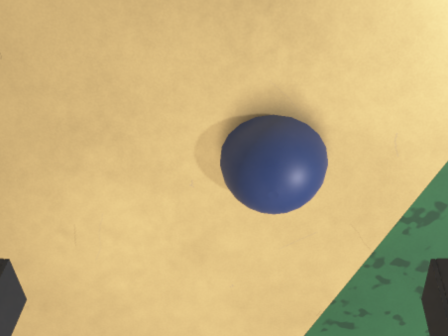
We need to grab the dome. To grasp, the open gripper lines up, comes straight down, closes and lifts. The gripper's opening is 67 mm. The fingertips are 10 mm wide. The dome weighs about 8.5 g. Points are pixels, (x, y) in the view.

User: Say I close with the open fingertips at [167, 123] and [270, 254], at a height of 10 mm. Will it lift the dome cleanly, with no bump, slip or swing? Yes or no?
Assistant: No
